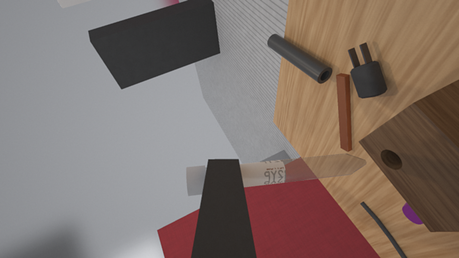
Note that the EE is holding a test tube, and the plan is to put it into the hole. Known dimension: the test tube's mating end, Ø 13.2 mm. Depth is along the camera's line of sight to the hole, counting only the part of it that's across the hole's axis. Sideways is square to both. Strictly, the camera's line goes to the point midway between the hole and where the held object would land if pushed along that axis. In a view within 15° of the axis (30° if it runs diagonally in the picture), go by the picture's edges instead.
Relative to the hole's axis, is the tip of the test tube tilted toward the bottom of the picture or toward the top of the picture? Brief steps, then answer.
Tip at (364, 162)
50 mm back along its center line: (288, 170)
If it were straight, that would be at (297, 199)
The difference has a component of 29.2 px toward the top of the picture
At about 1.8 px/mm, that's 29.2 / 1.8 = 16.2 mm
Its tail end leans asin(16.2 / 50) = 19° that way, so its tip points toward the bottom of the picture
=> down
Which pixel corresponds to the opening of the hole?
(390, 159)
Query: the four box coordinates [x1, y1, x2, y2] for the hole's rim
[380, 149, 402, 169]
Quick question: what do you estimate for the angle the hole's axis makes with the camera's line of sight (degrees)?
50°
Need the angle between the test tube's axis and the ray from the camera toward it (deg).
53°
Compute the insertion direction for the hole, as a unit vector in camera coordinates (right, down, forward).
[0.89, -0.40, 0.20]
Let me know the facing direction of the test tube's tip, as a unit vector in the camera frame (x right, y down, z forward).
[0.99, -0.08, 0.13]
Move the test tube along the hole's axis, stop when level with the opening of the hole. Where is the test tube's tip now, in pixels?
(383, 151)
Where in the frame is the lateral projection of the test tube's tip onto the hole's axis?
(372, 170)
